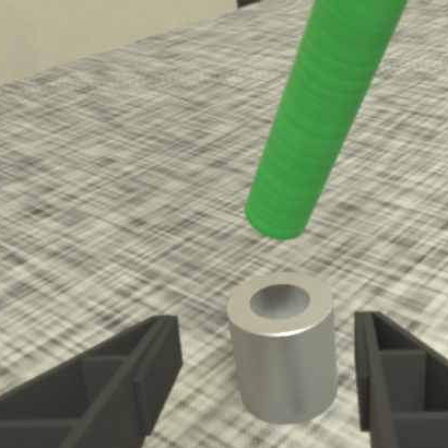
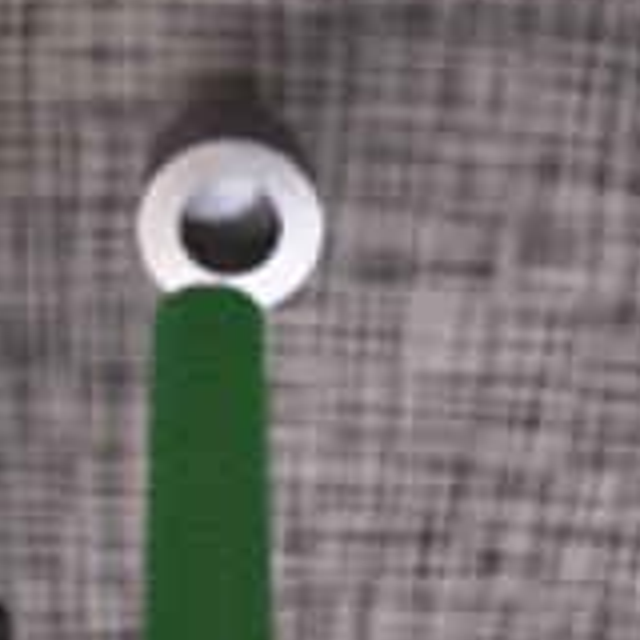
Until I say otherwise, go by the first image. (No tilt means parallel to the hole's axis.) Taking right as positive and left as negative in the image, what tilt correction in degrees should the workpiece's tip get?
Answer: 20°

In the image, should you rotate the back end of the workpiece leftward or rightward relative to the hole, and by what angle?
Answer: Leftward, 20°

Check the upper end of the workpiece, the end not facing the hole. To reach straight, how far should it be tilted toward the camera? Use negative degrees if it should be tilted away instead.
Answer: -19°

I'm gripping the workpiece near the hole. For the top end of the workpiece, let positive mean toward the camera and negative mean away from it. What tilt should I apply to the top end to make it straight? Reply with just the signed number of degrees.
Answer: -19

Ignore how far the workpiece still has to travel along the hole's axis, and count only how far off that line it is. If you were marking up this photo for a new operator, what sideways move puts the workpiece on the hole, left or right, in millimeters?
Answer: Left, 1 mm

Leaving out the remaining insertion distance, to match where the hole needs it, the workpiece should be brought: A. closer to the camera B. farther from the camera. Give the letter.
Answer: B

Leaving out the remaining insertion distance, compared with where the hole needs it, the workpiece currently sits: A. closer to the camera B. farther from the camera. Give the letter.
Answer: A
